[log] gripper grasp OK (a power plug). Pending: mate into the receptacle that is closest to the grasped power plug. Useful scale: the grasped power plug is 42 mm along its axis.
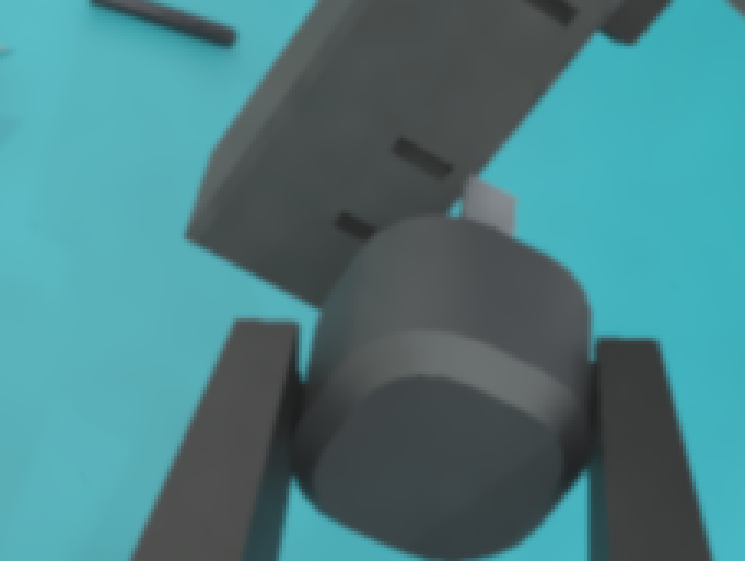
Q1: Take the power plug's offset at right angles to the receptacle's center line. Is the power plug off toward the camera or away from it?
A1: away

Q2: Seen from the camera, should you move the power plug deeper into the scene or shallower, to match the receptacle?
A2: Shallower

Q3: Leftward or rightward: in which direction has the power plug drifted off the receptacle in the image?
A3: Rightward

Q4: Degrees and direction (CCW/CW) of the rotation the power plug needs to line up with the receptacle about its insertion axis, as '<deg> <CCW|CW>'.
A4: 4 CW

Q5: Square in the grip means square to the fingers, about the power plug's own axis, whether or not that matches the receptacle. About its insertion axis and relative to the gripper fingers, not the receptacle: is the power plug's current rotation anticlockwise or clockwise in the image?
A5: clockwise
